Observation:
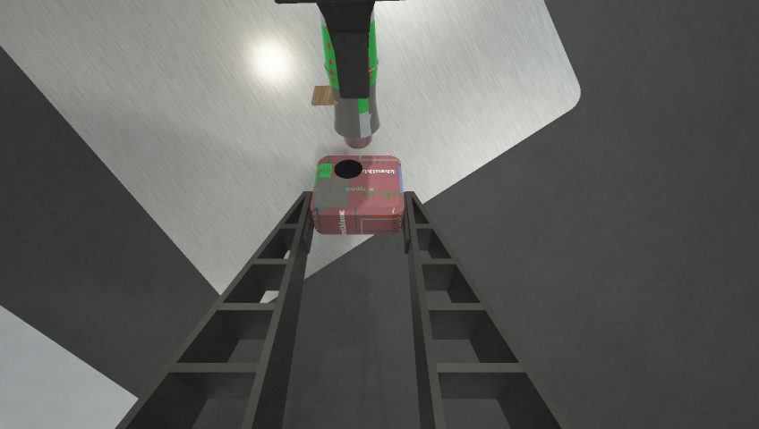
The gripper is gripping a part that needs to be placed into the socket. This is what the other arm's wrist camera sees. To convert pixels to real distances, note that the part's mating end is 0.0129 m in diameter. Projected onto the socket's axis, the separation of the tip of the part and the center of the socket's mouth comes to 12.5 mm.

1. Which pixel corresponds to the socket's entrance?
(348, 168)
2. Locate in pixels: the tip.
(358, 140)
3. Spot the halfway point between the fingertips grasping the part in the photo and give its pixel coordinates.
(358, 72)
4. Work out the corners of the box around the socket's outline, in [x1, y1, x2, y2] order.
[334, 159, 362, 178]
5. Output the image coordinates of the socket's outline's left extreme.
(334, 169)
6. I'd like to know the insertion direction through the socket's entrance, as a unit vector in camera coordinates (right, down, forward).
[0.00, 0.66, 0.75]
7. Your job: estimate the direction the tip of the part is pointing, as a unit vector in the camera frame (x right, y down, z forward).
[0.03, 0.63, 0.77]
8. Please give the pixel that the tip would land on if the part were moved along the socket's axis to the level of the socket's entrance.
(359, 162)
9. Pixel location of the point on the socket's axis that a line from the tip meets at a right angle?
(346, 147)
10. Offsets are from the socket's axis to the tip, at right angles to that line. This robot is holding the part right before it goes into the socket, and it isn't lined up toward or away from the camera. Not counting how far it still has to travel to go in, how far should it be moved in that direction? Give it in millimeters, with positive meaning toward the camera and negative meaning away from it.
+4.0 mm
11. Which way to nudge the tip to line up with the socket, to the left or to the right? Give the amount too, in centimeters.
0.53 cm left
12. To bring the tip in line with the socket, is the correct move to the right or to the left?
Left
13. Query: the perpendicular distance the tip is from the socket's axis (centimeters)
0.67
